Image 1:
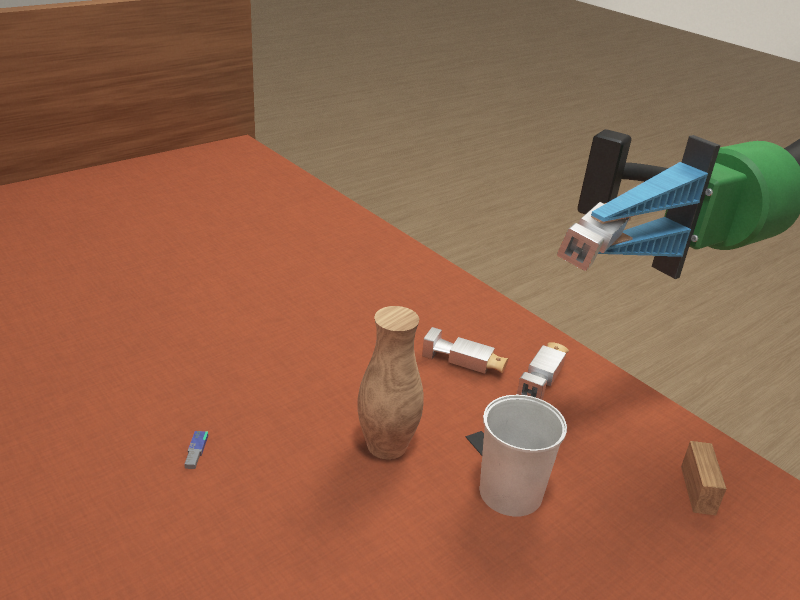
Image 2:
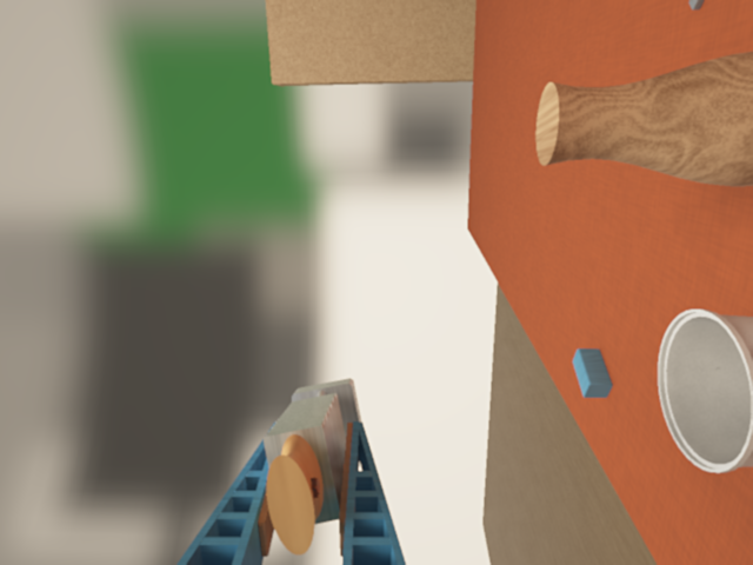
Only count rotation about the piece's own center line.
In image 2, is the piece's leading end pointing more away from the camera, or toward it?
Away
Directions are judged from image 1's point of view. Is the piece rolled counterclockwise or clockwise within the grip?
Clockwise
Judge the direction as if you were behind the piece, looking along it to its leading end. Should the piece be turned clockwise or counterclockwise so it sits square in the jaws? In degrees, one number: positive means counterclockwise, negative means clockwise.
-11
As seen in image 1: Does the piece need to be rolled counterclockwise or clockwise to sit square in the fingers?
Counterclockwise
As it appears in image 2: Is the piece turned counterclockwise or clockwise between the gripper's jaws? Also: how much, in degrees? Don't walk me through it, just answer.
Counterclockwise, 11°
